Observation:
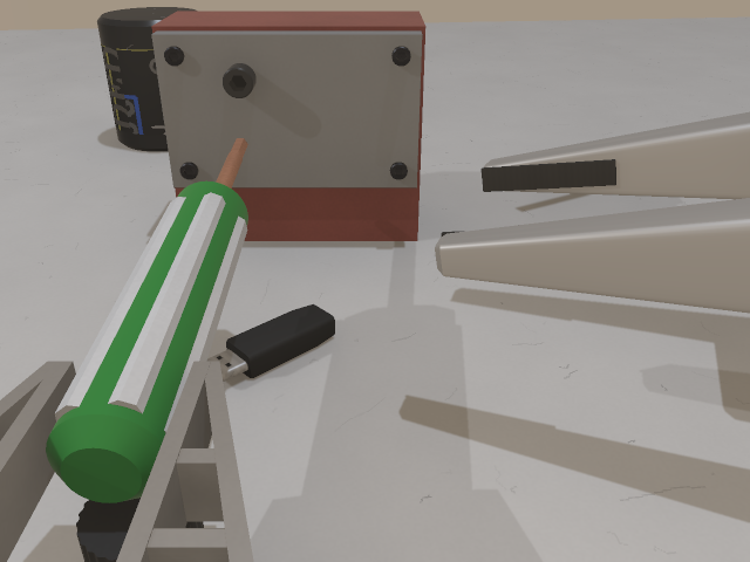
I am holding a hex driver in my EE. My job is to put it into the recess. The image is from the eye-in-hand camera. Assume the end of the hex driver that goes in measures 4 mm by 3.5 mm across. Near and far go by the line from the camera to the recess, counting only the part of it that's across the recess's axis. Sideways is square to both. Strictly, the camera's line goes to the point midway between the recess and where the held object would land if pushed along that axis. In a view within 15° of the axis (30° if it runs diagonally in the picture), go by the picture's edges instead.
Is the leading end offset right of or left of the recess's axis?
Right
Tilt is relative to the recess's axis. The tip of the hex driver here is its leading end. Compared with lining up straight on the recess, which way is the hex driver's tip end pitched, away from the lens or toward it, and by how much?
Toward the lens, 3°
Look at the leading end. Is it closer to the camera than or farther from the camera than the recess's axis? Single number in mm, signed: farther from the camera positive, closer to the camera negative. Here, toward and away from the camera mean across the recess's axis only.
13.6
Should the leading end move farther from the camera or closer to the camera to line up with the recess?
Closer
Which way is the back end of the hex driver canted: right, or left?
It's canted right.
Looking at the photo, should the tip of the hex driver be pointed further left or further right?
It should be pointed further right.
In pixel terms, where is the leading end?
[241, 143]
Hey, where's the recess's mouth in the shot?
[237, 83]
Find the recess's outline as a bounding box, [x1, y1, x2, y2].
[228, 75, 246, 91]
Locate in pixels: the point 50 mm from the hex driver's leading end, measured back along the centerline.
[204, 230]
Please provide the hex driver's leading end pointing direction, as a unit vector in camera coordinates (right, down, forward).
[0.00, -0.53, 0.85]
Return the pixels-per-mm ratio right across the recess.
3.9
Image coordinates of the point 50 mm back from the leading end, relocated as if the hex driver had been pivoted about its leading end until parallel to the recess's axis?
[202, 217]
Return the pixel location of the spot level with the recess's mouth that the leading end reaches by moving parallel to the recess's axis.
[241, 142]
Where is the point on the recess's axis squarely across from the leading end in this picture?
[236, 84]
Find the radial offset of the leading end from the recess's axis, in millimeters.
16.3 mm
